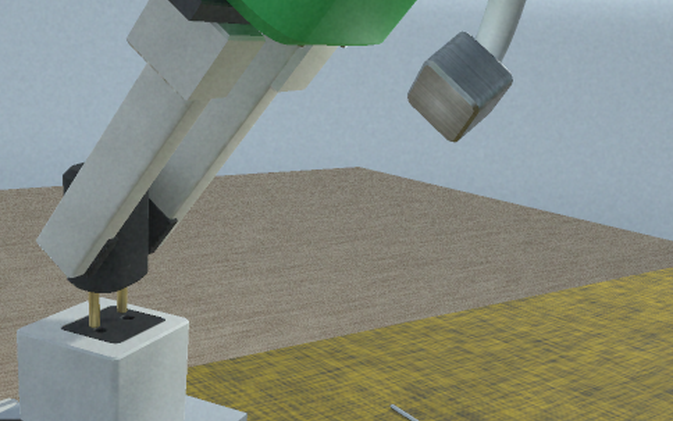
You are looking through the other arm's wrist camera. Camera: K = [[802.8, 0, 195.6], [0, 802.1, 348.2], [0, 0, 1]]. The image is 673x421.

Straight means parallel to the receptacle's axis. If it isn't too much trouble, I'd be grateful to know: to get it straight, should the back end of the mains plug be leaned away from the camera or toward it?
Away
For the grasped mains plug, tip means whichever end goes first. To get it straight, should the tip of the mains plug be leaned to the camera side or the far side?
Lean it 3° to the camera side.
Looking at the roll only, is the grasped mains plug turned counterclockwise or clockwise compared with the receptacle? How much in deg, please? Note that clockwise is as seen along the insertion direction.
0°
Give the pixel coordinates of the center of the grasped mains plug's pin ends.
(108, 318)
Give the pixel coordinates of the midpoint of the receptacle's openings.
(114, 323)
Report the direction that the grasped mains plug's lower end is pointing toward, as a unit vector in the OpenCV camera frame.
[-0.03, 0.91, 0.42]
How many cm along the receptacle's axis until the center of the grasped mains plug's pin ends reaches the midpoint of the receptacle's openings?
0.23 cm
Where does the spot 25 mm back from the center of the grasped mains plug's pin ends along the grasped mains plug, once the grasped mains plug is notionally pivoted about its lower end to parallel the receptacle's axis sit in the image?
(109, 260)
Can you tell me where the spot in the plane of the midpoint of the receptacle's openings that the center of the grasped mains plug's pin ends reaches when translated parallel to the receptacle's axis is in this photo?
(108, 324)
